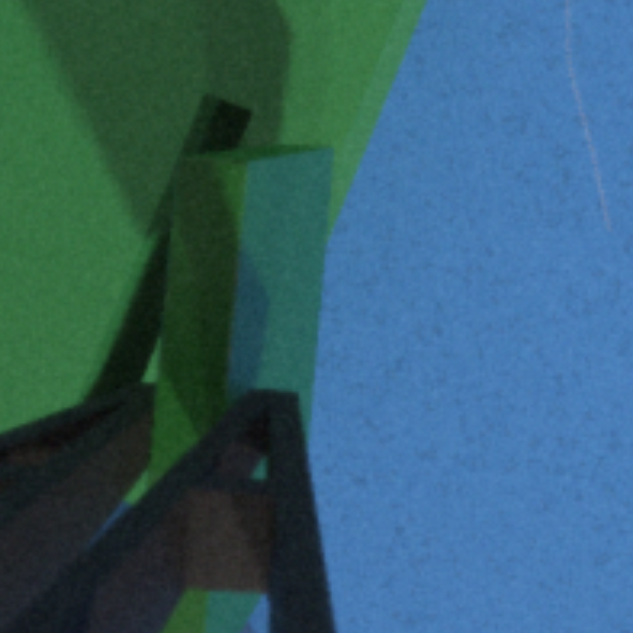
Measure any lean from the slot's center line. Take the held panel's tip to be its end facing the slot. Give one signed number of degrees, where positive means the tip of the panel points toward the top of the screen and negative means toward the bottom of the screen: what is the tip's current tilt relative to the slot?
-4
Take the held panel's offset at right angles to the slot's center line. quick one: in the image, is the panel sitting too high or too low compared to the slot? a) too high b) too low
b
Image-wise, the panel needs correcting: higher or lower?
Higher
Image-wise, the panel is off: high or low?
Low
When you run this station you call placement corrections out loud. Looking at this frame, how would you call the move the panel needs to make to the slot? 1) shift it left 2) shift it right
1
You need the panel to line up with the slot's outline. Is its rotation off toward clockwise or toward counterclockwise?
It's off toward counterclockwise.
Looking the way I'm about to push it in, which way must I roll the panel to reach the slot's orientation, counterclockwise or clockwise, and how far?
Clockwise, 18°.
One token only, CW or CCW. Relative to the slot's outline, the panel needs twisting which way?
CW
